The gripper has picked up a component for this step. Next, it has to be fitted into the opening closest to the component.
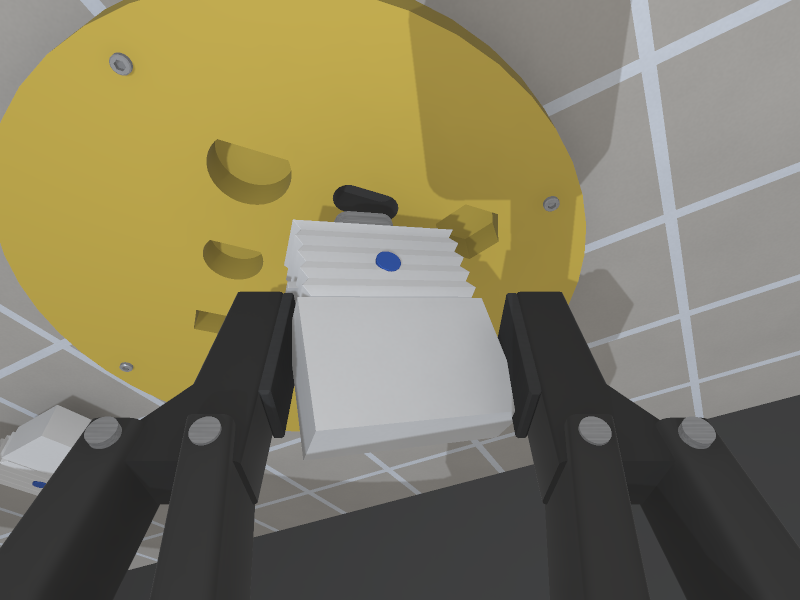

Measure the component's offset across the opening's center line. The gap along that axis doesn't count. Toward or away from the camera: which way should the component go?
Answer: Toward the camera
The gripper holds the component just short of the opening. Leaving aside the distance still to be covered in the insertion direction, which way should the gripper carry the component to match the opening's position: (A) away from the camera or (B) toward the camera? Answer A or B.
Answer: B
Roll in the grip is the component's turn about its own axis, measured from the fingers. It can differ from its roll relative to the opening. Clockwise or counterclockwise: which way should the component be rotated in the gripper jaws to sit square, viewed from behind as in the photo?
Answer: Counterclockwise
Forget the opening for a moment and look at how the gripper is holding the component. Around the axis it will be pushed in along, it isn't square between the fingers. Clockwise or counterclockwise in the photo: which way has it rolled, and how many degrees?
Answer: clockwise, 18 degrees
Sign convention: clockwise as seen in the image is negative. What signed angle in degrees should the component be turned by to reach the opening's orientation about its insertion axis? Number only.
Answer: -4
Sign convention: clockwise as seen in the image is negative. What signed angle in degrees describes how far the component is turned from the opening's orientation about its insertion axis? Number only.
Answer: 4
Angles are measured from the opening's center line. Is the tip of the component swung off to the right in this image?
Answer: No.
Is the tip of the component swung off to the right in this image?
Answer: No.
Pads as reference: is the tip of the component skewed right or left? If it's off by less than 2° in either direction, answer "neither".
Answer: Left
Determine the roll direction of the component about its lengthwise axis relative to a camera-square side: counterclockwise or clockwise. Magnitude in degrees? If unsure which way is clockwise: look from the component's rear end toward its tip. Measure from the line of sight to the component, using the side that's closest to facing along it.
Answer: Clockwise, 25°
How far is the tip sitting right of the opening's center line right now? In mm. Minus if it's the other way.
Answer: -1
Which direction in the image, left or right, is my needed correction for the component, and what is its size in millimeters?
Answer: Right, 1 mm
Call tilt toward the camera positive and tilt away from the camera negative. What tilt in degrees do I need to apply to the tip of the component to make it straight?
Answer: -8°
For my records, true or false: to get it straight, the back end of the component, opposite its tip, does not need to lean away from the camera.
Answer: True
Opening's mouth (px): [365, 203]
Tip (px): [362, 220]
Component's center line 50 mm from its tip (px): [412, 409]
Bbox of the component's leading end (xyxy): [335, 211, 389, 229]
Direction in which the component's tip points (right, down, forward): [-0.23, -0.79, 0.56]
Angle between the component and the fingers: 17°
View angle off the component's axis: 46°
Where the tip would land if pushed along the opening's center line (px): [362, 210]
